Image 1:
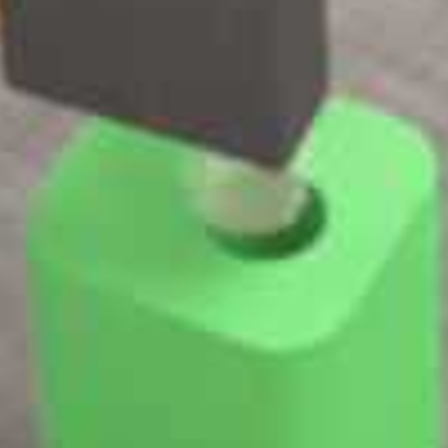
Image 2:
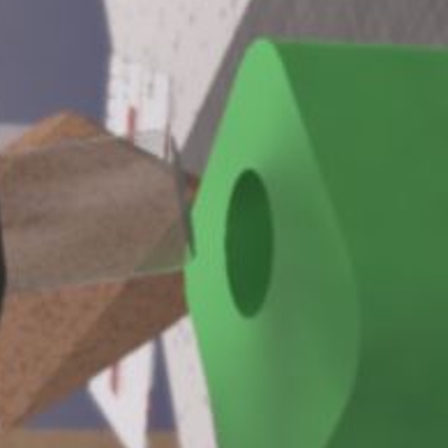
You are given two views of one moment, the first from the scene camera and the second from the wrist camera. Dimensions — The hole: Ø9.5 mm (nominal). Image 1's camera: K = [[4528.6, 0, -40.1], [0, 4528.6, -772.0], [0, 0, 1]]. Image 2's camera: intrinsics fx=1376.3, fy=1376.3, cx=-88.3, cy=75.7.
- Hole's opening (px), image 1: (265, 214)
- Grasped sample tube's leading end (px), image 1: (243, 202)
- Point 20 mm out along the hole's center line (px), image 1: (256, 19)
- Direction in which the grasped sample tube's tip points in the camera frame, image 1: [-0.06, 0.93, 0.35]
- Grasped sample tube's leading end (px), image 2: (182, 196)
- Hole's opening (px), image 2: (247, 243)
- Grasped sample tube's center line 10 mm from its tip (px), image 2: (22, 221)
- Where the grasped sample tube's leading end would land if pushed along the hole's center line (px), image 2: (261, 199)
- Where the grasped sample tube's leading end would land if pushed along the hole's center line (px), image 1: (245, 250)

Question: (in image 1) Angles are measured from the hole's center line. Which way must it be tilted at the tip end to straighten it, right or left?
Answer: right

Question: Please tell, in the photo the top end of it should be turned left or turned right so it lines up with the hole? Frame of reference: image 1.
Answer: left

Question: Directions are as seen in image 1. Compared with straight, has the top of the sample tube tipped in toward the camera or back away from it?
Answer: It has tipped 14 degrees back away from the camera.

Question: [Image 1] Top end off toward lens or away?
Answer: away

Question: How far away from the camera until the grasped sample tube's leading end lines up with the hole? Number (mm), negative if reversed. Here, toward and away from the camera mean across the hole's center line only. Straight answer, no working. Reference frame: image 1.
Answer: +3

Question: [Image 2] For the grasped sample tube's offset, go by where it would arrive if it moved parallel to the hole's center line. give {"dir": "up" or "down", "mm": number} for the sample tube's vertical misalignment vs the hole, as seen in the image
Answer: {"dir": "up", "mm": 3}

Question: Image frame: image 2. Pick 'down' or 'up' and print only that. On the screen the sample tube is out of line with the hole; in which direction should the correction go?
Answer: down
